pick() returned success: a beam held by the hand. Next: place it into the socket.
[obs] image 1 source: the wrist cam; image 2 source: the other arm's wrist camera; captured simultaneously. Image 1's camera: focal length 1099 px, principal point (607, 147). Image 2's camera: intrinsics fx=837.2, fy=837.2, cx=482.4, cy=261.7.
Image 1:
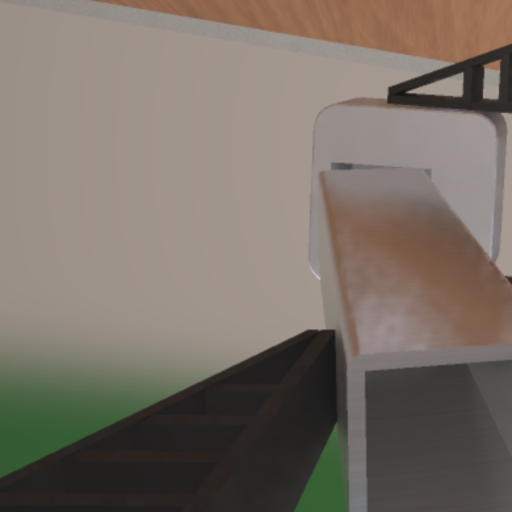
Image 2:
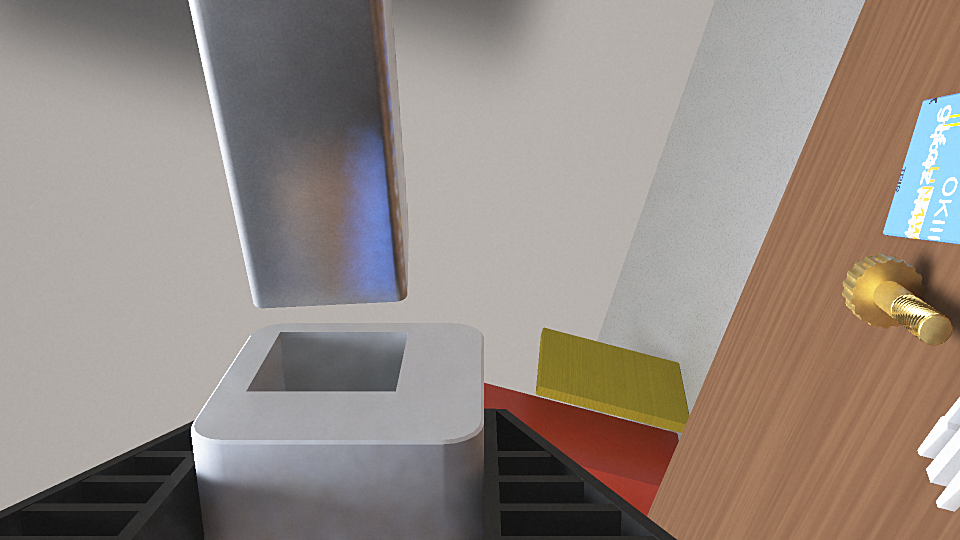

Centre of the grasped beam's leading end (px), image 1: (372, 221)
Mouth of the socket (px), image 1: (378, 215)
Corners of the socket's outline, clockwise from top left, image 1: (330, 162), (431, 169), (426, 267), (326, 261)
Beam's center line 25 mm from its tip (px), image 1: (383, 251)
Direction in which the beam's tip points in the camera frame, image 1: [-0.28, -0.13, 0.95]
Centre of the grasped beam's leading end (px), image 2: (336, 261)
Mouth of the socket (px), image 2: (333, 359)
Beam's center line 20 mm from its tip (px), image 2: (318, 130)
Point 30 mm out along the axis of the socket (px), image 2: (321, 158)
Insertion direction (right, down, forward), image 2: [0.00, 0.95, 0.32]
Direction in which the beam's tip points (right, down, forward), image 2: [0.02, 0.82, 0.57]
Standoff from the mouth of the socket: 16 mm
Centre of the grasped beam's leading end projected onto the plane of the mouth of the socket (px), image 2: (342, 365)
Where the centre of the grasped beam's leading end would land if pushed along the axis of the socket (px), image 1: (389, 208)

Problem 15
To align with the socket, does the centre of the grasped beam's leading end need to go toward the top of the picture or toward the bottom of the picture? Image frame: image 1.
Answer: Down

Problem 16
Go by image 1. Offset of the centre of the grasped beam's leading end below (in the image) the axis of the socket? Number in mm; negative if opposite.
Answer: -1

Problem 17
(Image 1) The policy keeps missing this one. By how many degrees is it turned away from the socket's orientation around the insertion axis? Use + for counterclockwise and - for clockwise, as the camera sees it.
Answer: 3°

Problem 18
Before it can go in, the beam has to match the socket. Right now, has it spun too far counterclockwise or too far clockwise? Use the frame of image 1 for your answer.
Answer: counterclockwise

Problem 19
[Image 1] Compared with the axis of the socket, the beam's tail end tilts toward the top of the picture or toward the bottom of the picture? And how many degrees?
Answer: Down, 2 degrees

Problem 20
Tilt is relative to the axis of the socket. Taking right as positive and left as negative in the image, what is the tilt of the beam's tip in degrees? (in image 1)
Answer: -16°
